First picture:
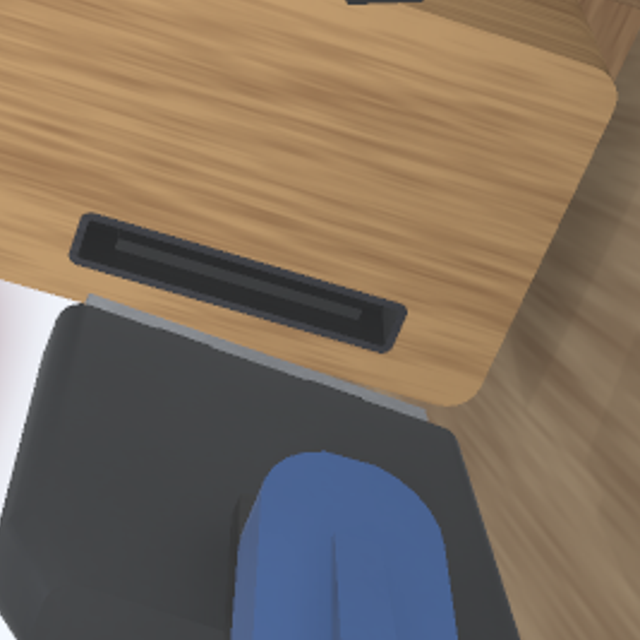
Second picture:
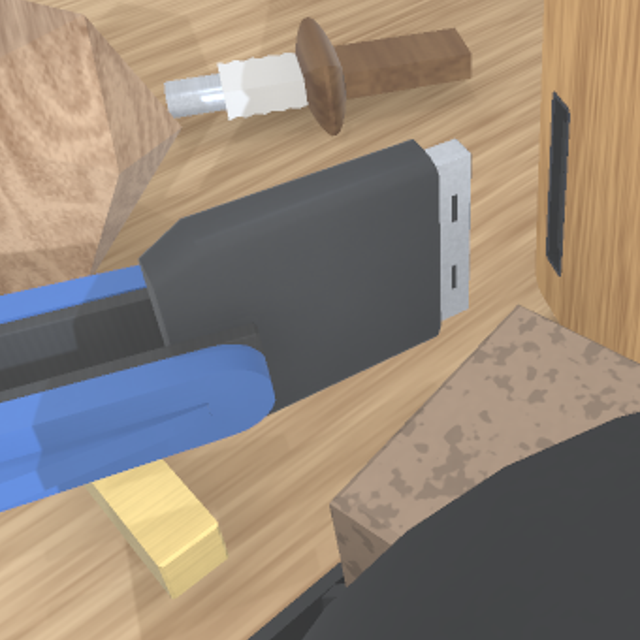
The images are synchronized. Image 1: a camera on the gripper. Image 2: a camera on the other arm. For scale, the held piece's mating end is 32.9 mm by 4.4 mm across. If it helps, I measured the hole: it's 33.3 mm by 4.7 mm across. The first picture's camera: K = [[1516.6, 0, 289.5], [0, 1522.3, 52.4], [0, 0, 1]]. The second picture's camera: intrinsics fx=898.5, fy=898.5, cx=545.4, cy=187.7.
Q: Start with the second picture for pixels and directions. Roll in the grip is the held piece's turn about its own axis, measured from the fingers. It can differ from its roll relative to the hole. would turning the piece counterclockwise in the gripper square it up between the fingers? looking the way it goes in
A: yes

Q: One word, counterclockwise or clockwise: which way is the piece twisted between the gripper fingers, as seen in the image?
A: clockwise

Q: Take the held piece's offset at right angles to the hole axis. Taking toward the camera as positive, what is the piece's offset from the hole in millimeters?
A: 1 mm

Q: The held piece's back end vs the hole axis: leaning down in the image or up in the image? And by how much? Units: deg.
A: 7 deg down

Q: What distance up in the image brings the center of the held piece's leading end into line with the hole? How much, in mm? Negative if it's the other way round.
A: 2

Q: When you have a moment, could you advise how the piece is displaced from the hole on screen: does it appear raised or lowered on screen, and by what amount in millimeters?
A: Lowered, 2 mm

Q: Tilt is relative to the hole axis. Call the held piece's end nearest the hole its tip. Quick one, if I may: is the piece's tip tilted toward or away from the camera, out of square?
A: Away

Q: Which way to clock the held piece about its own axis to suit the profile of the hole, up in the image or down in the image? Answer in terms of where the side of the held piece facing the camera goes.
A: Up
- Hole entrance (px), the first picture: (239, 284)
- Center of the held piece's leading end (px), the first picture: (251, 371)
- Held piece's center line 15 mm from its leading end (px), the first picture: (255, 452)
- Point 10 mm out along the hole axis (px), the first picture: (235, 341)
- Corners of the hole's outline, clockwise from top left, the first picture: (89, 219), (399, 310), (383, 346), (76, 257)
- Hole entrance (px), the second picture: (557, 189)
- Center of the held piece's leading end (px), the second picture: (463, 228)
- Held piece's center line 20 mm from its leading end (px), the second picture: (346, 276)
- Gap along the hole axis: 17 mm
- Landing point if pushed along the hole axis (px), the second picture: (562, 203)
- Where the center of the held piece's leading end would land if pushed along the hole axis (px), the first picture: (256, 268)

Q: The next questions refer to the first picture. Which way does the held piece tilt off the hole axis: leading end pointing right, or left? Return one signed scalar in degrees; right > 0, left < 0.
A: -2

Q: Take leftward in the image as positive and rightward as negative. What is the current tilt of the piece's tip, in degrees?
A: 2°

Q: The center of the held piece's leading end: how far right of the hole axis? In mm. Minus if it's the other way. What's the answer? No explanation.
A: 2

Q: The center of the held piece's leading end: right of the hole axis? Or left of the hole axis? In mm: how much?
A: 2 mm right
